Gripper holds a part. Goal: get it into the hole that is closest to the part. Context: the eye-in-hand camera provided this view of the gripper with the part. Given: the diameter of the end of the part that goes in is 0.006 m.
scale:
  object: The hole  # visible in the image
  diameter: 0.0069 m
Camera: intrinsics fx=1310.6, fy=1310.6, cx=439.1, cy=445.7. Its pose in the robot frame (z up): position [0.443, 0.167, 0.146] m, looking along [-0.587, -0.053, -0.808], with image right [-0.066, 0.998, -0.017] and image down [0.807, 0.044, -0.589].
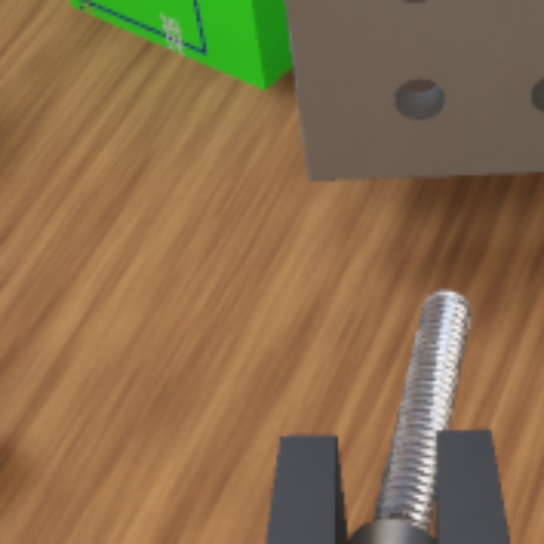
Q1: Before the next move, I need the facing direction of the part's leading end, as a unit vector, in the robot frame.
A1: [-0.98, 0.07, -0.16]
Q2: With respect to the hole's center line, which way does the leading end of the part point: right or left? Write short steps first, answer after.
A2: Leading end at [447, 309]
30 mm back along its center line: [408, 491]
If it were straight, that would be at [459, 522]
The difference has a component of 49.1 px left
At about 9.68 px/mm, that's 49.1 / 9.68 = 5.1 mm
Its back end leans asin(5.1 / 30) = 10° that way, so its leading end points right
Final answer: Right
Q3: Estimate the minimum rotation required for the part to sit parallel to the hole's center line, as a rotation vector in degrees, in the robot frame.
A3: [-1, 9, 10]
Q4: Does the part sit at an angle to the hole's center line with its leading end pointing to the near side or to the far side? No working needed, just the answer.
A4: Far side
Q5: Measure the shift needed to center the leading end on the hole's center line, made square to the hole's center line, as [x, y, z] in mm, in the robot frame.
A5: [0.2, -2.2, 0.0]
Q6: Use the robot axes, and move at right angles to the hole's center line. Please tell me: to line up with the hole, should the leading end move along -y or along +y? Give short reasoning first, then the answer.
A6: Move right ≈ -2.2 mm, along [-0.10, 0.99, 0.02]
Move to the far side ≈ 0.0 mm, along [0.00, 0.02, -1.00]
y: -2.2 × 0.99 + 0.0 × 0.02 = -2.2 mm
Final answer: -y
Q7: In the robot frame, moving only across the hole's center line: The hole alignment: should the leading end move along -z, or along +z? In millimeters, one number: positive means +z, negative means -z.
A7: 0.0
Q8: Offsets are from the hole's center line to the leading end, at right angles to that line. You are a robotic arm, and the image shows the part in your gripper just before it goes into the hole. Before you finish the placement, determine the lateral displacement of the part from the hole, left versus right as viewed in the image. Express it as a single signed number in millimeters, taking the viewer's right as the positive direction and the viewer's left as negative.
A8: +2.2 mm
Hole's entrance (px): [419, 99]
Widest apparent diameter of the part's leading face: 49 px
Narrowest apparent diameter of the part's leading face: 38 px
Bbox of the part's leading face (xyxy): [423, 289, 471, 328]
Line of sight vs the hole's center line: 39 degrees
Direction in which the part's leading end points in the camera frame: [0.14, -0.69, 0.71]
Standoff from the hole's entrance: 38.1 mm
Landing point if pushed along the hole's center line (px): [435, 99]
